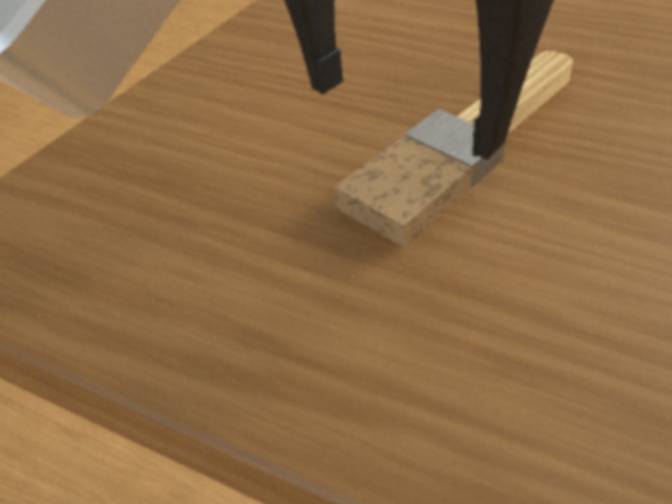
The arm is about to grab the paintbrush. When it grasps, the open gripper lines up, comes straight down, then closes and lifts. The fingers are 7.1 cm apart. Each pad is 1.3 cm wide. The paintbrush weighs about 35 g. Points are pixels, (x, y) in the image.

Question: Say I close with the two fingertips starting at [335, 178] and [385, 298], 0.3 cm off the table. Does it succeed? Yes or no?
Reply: No
